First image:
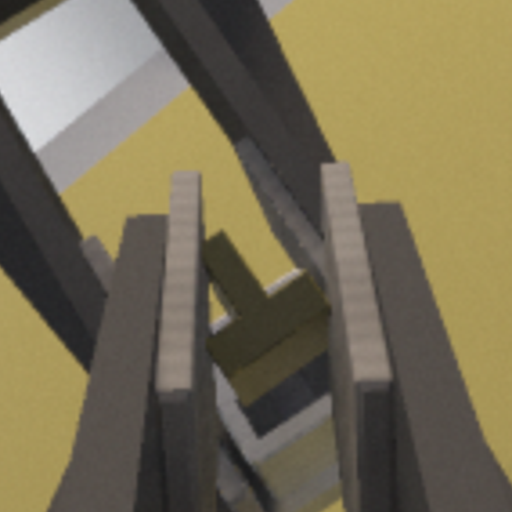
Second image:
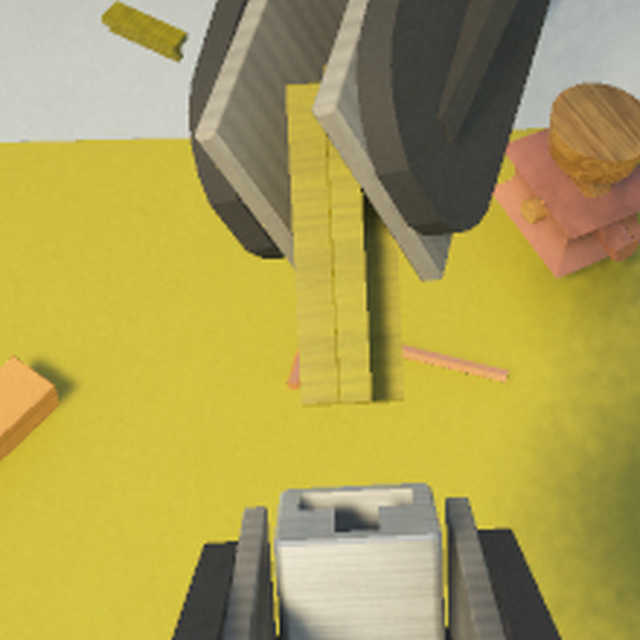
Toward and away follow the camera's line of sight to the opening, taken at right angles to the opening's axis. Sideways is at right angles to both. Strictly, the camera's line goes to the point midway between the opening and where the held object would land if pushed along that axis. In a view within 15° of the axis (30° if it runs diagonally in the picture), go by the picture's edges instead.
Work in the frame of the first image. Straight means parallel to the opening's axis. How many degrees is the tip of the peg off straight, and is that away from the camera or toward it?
14°, away from the camera
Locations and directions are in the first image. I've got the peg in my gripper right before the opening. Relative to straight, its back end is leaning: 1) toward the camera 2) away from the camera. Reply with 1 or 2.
1
